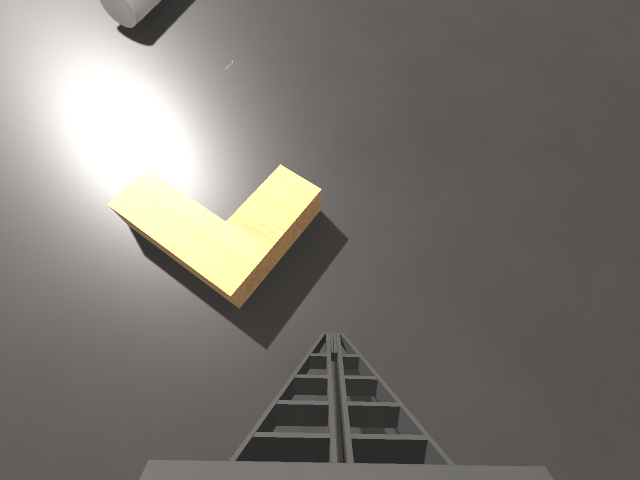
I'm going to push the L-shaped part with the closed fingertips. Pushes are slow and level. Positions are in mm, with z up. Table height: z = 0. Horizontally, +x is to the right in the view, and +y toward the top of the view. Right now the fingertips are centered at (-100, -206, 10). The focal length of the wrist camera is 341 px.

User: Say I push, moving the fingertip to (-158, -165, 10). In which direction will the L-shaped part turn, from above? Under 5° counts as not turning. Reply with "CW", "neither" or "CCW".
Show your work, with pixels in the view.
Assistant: The push goes from (332, 336) to (223, 259).
In the view, it goes mostly left.
The center of mass is at (222, 229).
The push's line passes below the center of mass.
Pushing left, below the center of mass, turns it clockwise.
Answer: CW

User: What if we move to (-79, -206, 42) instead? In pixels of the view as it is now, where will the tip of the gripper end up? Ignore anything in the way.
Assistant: (388, 322)

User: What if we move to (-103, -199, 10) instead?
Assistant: (325, 322)

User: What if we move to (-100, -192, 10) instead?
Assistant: (332, 308)

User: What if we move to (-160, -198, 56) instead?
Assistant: (180, 292)

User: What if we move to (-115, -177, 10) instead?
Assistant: (303, 279)
